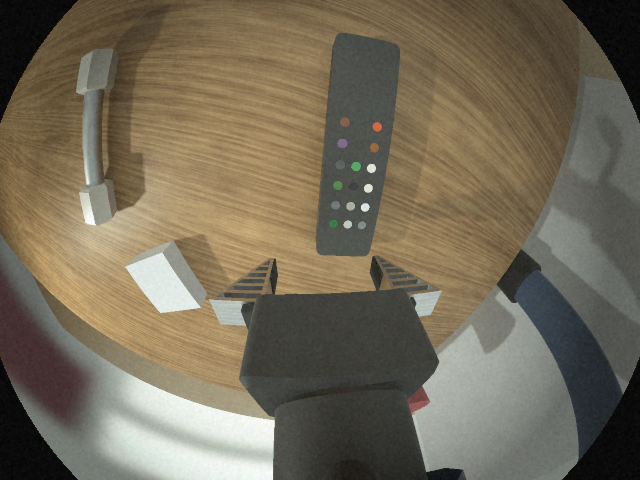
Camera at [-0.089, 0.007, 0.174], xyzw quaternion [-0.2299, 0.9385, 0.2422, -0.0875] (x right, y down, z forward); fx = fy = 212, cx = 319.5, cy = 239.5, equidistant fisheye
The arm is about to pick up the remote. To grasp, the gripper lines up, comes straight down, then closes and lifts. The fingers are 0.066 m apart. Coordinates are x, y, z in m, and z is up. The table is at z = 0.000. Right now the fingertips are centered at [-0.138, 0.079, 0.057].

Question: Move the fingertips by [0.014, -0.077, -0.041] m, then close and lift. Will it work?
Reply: Yes
